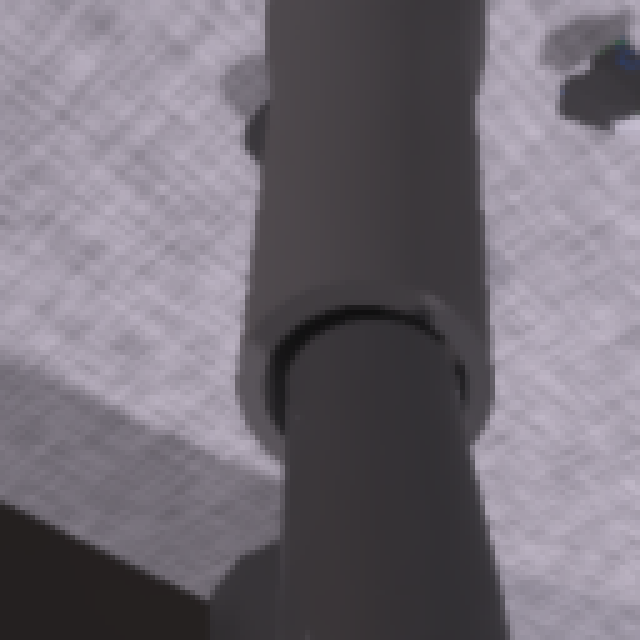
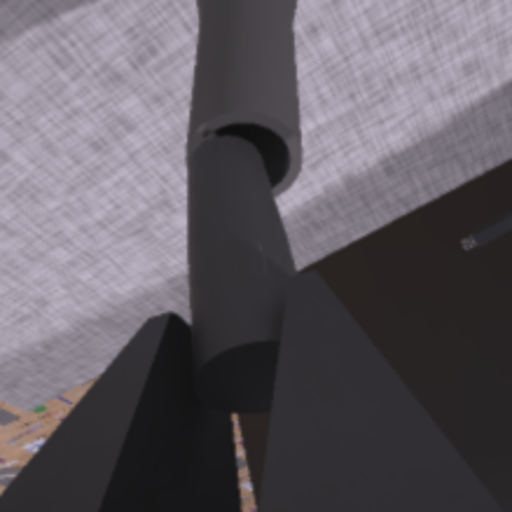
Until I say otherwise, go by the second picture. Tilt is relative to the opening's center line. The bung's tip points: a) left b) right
a

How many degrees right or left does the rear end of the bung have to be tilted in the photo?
7° left.

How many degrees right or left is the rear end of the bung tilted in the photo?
7° right.

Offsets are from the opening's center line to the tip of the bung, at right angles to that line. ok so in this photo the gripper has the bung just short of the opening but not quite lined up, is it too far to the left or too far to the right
too far to the left

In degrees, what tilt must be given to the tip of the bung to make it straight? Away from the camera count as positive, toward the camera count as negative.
-3°

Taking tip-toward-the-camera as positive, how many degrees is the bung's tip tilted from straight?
-3 degrees

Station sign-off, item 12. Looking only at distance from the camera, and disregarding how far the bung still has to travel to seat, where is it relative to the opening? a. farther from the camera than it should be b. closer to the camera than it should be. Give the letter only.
b
